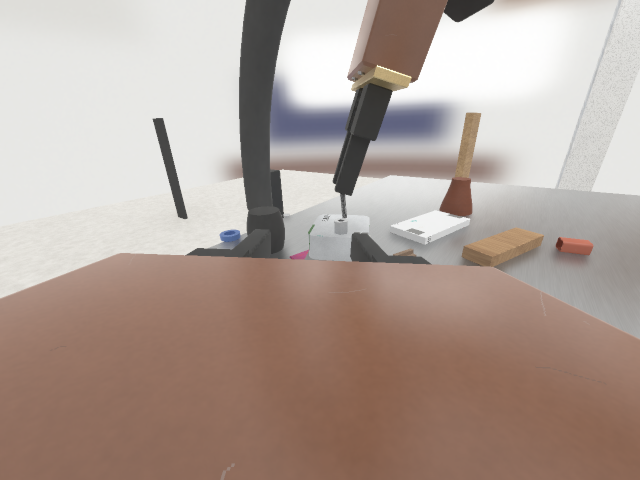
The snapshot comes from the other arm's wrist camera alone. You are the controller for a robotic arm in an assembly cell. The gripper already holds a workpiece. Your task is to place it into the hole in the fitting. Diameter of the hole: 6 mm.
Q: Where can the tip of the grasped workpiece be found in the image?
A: (344, 217)
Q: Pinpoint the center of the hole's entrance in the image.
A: (341, 220)
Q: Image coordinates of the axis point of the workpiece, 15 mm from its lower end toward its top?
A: (343, 202)
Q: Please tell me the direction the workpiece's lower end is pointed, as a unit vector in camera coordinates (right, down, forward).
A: [0.13, 0.89, 0.44]
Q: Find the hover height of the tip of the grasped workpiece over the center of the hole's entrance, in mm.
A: 5
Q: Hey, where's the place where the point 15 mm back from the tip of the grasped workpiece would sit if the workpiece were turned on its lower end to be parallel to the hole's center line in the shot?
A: (344, 202)
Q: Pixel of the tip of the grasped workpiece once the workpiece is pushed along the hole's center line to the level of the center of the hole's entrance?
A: (344, 222)
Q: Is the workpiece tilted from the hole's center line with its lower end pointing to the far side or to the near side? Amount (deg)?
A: Can't tell exactly from this view: somewhere between 20.0° to the near side and 12.0° to the far side. I'd look again from closer, or from another side.
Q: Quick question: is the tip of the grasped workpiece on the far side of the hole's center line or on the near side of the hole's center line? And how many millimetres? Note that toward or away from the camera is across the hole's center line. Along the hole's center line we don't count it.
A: Can't tell exactly from this view: probably between 12 mm to the near side and 1 mm to the far side. A closer look or another angle would help.
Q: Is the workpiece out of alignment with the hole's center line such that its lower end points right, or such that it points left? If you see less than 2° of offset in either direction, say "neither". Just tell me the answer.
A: Right
